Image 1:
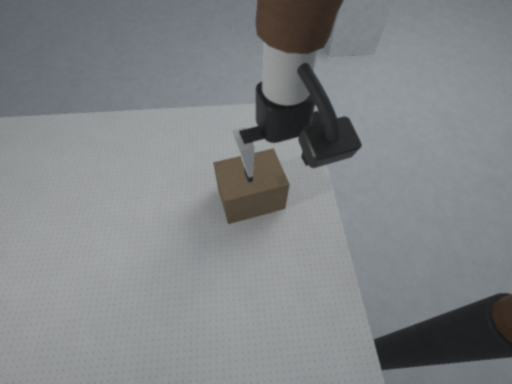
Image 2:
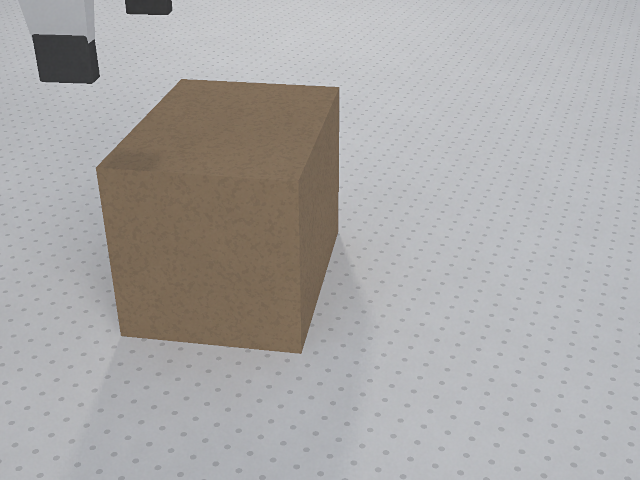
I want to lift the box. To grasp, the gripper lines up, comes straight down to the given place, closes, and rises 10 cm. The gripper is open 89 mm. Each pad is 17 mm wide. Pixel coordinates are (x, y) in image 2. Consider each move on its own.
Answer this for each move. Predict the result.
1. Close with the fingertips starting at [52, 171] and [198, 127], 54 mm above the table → A finger catches its edge, and pushes it aside.
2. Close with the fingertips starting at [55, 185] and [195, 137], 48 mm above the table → It slips out as the fingers close.
